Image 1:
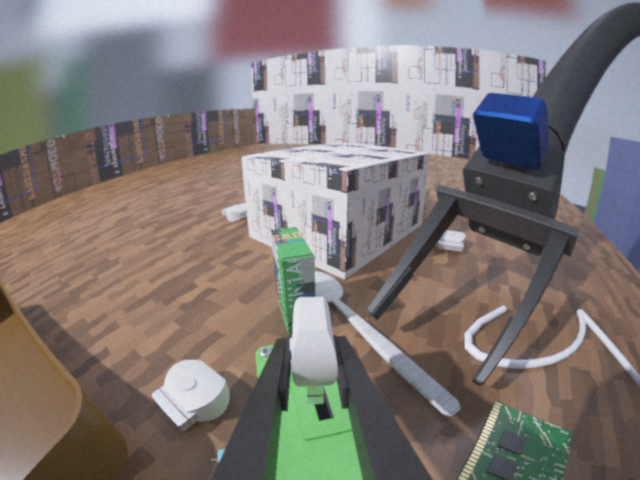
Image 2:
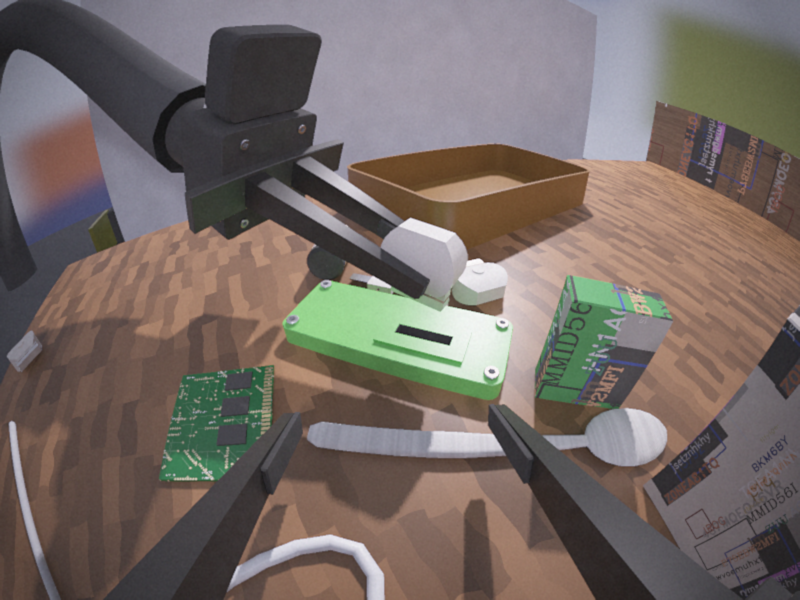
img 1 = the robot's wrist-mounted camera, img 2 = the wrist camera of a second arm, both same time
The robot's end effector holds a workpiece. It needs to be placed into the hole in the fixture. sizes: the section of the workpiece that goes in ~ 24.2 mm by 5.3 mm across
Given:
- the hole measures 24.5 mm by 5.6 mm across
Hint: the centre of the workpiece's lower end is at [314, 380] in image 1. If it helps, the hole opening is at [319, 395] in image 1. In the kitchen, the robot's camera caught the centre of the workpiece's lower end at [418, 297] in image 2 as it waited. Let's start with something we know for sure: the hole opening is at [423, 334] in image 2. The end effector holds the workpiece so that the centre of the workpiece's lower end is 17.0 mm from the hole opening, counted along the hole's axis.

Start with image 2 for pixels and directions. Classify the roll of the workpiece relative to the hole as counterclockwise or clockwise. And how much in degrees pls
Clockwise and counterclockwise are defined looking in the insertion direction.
Clockwise, 10°
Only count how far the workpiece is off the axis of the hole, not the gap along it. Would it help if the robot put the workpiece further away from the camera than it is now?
No
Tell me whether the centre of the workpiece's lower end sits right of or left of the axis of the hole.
Left
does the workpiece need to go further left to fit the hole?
no
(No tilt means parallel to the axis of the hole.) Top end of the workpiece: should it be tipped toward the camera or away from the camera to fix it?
away
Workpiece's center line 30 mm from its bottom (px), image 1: [312, 316]
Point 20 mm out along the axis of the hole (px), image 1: [318, 367]
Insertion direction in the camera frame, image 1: [0.01, 0.91, 0.42]
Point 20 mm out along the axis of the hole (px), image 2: [425, 297]
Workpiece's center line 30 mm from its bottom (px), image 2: [426, 233]
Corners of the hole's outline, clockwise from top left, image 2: [399, 324], [452, 336], [449, 345], [395, 332]
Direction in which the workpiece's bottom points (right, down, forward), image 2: [-0.07, 0.77, 0.64]
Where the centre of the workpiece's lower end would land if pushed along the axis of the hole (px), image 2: [417, 328]
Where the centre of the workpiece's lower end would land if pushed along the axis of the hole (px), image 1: [315, 403]
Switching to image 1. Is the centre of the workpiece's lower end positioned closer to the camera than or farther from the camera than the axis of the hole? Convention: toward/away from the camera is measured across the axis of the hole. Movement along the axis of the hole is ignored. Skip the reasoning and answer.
Closer
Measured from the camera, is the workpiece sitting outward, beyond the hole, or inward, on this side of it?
Inward
